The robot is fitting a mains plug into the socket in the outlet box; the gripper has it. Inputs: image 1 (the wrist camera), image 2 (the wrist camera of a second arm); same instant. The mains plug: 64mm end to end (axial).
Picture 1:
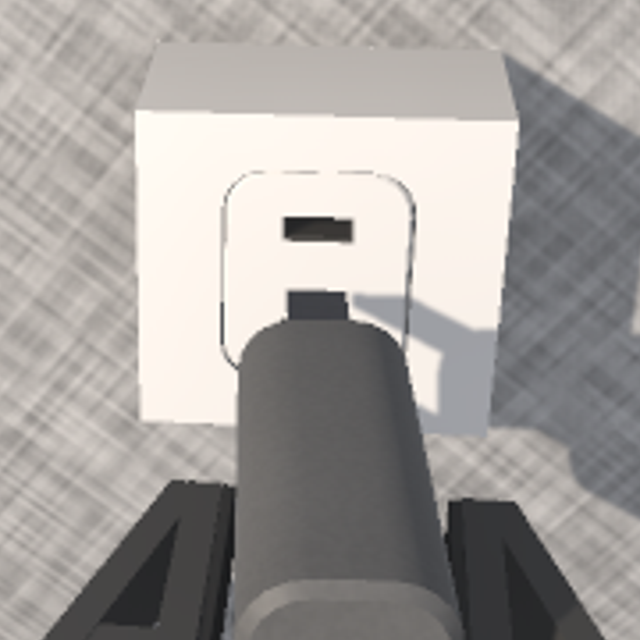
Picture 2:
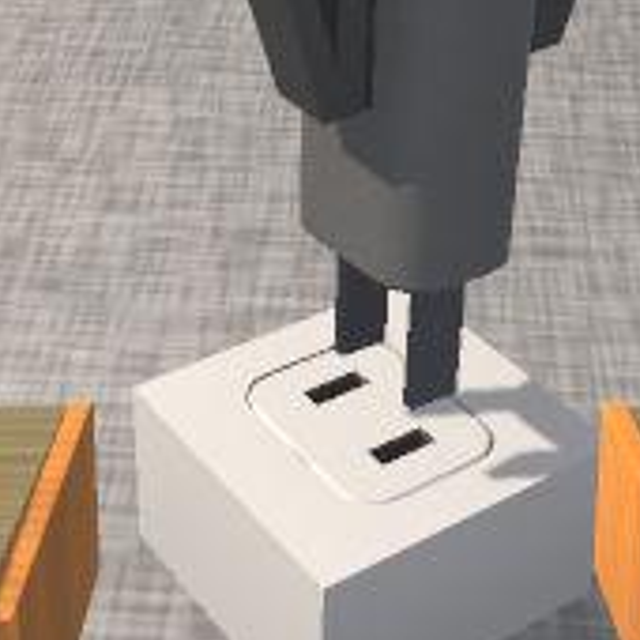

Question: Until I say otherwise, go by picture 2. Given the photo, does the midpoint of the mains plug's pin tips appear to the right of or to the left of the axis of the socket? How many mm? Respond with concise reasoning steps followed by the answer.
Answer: Leading end at (393, 373), socket at (368, 416)
Gap along the axis ≈ 8.8 mm
Pushed straight in, it lands at (389, 434)
Its miss has a component of 22.3 px to the right
Scale that way ≈ 8.66 px/mm
Offset = 22.3 / 8.66 = 2.6 mm
Final answer: 2.6 mm right
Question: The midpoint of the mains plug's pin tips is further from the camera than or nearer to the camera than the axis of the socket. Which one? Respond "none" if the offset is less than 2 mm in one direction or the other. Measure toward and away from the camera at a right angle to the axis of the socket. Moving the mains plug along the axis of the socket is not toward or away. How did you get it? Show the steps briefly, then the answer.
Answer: Picture 2: leading end at (393, 373), socket at (368, 416)
Picture 1: leading end at (313, 349), socket at (316, 280)
Let g be the gap along the axis, d the offset away from picture 2's camera, and s the offset to the right in picture 2
s ≈ 2.6 mm
In picture 2 it looks 4.9 mm out along the axis: 0.77 g + 0.64 d - 0.01 s = 4.9
In picture 1 it looks 7.5 mm out along the axis: 0.44 g - 0.69 d + 0.57 s = 7.5
Solving: g = 8.9 mm, d = -3.0 mm
Final answer: nearer
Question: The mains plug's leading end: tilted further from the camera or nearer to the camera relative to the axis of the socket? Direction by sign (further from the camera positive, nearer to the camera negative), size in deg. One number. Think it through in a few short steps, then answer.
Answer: If it were straight, the mains plug would be seen about 52° from end-on
It's seen about 57° from end-on
Its tail end leans 57 - 52 = 5° further from the camera, so its leading end points nearer to the camera
Final answer: -5
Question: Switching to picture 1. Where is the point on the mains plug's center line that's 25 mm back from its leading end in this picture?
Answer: (323, 458)
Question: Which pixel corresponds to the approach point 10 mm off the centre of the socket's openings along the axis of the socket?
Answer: (314, 322)
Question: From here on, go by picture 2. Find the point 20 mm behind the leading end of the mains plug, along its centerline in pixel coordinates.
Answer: (403, 214)
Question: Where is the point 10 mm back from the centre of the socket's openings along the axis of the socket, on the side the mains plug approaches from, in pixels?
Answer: (372, 347)
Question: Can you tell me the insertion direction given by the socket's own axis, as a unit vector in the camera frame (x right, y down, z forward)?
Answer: [-0.03, 0.83, 0.56]
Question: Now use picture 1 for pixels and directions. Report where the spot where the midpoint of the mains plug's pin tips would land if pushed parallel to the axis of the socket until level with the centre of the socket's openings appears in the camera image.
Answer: (315, 312)
